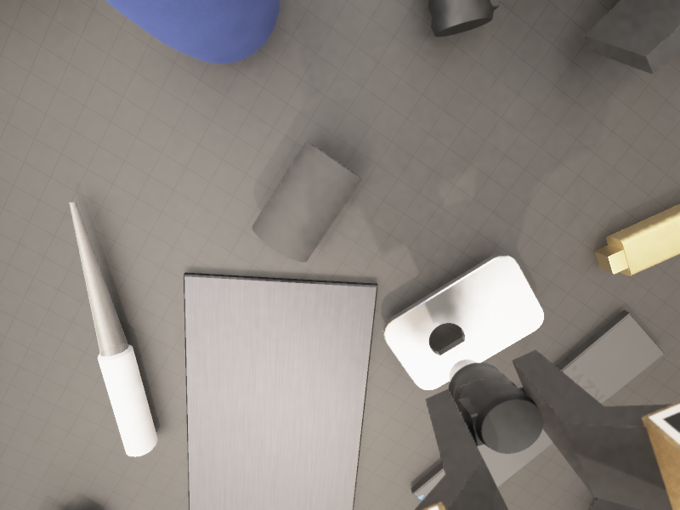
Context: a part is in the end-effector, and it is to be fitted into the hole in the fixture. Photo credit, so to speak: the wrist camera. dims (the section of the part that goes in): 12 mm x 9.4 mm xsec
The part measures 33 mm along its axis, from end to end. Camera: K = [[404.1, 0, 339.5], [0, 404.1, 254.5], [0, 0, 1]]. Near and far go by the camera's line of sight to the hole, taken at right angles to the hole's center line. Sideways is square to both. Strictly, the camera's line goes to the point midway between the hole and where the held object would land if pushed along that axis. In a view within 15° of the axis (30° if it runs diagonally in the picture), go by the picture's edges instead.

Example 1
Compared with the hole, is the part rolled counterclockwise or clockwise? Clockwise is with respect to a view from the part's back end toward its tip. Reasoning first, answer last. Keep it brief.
Across its tip, its midline runs from (449, 379) to (480, 370)
Matched to the hole, that would run from (451, 384) to (478, 366)
So it's rolled about 19° clockwise
So: Clockwise
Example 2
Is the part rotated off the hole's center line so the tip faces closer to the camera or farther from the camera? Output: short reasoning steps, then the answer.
If it were straight, the part would be seen about 37° from end-on
It's seen about 31° from end-on
Its back end leans 37 - 31 = 6° closer to the camera, so its tip points farther from the camera
So: Farther
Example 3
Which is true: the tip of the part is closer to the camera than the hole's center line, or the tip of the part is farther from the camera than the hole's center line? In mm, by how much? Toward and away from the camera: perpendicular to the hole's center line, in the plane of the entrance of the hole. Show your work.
Tip at (465, 375), hole at (447, 339)
Gap along the axis ≈ 11.4 mm
Pushed straight in, it lands at (454, 358)
Its miss has a component of 19.8 px farther from the camera
Scale that way ≈ 2.37 px/mm
Offset = 19.8 / 2.37 = 8.4 mm
So: Farther, 8.4 mm
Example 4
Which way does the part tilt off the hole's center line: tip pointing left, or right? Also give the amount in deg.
Left, 6 degrees
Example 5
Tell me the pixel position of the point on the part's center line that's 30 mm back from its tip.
(507, 421)
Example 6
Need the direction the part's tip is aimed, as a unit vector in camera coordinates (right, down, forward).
[-0.08, -0.12, 0.99]
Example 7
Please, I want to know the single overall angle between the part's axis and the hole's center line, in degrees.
8 degrees
